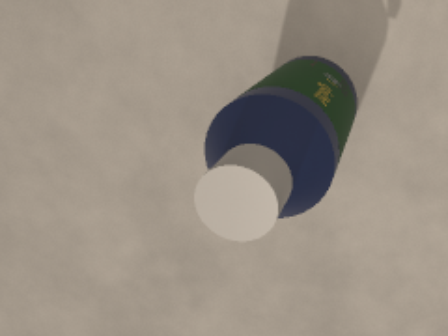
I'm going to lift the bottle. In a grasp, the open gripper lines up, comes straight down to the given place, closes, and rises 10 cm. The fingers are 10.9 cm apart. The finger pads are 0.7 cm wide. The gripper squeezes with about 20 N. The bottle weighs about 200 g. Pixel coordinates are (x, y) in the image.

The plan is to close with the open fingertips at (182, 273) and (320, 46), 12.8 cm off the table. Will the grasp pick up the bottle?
Yes
